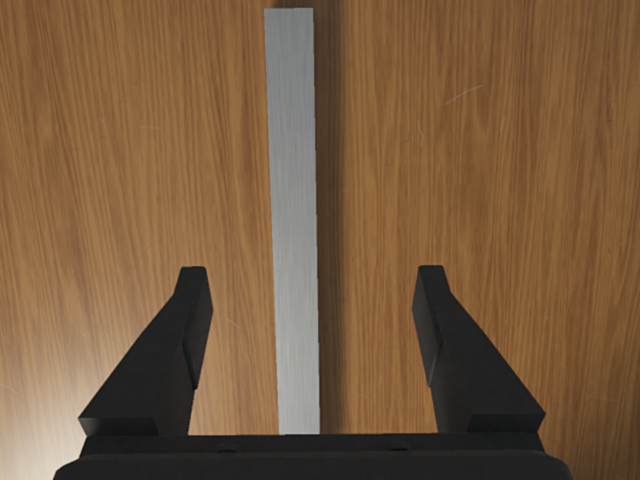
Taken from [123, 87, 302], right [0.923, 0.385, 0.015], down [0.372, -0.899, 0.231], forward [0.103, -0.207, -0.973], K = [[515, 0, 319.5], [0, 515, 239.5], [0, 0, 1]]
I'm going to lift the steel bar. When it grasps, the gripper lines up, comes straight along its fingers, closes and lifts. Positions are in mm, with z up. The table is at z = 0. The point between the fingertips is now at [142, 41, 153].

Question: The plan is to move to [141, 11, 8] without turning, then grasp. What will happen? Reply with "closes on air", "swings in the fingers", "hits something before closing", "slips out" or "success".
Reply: success

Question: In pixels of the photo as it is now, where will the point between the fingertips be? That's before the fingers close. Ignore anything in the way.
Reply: [291, 252]

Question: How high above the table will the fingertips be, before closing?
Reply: 8 mm

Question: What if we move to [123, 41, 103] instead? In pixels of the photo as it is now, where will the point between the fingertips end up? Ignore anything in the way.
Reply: [266, 229]

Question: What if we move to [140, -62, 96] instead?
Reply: [220, 446]

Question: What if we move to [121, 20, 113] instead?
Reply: [241, 283]
